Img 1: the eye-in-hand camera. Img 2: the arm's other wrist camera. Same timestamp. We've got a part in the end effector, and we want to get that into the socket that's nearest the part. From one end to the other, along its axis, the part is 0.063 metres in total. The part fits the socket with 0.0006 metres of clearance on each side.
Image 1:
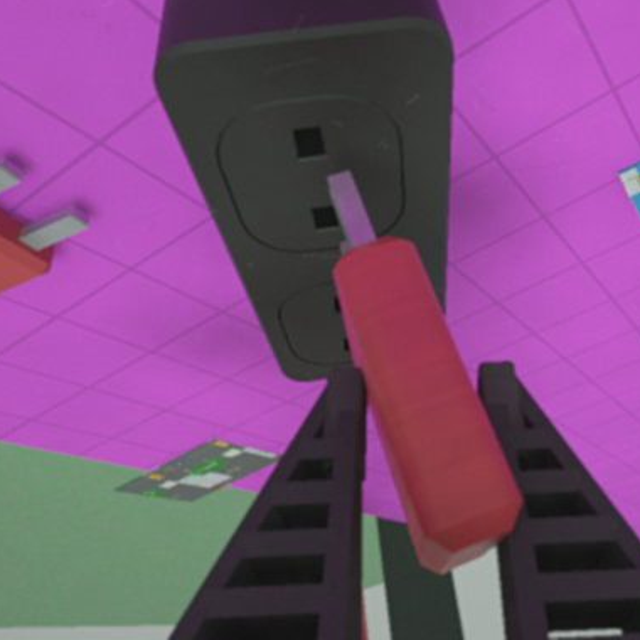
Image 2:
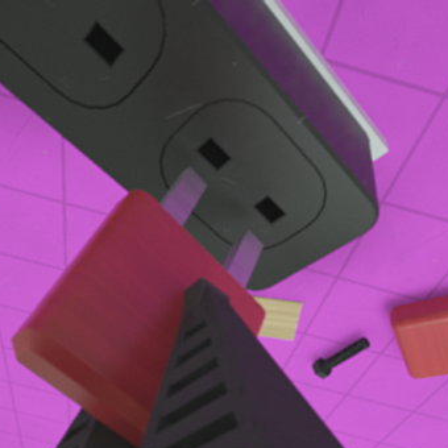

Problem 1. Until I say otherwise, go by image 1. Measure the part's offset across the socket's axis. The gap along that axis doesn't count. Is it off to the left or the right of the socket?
right
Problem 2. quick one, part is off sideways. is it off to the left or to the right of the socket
to the right
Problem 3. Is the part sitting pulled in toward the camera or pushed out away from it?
Pushed out away from the camera, 0.7 mm.
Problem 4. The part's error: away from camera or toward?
Away from the camera.
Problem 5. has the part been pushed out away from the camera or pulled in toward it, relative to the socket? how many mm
pushed out away from the camera, 0.7 mm
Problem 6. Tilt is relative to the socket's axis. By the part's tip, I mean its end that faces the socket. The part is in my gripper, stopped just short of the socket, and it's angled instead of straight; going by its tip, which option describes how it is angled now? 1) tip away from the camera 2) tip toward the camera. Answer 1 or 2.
2
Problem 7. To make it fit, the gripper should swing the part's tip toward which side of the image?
Right
